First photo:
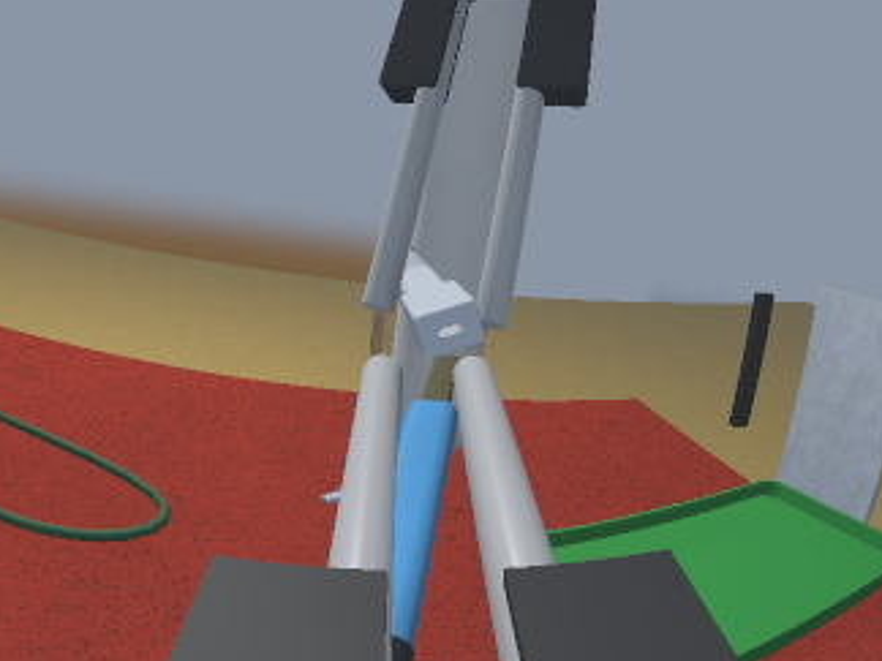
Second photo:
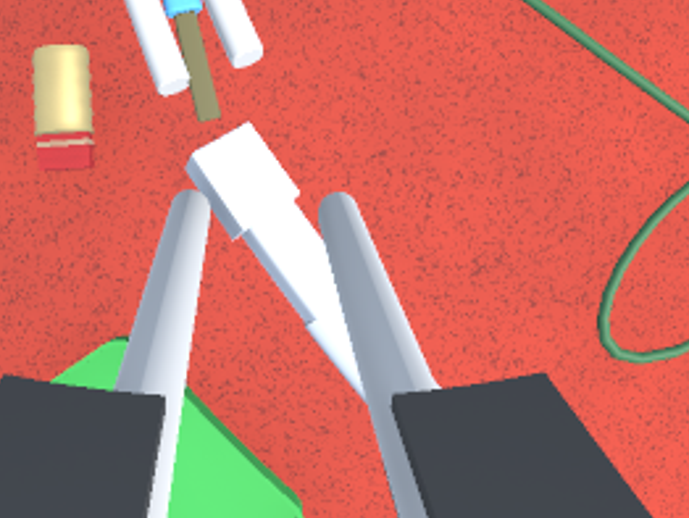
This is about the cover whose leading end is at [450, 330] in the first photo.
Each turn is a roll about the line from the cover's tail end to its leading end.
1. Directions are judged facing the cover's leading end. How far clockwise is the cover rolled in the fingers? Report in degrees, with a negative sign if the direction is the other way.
-16

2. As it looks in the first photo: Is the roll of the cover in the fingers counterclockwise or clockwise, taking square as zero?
counterclockwise

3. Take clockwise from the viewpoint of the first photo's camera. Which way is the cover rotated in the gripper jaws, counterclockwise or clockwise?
counterclockwise

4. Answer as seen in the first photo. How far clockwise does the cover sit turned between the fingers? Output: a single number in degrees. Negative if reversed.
-16
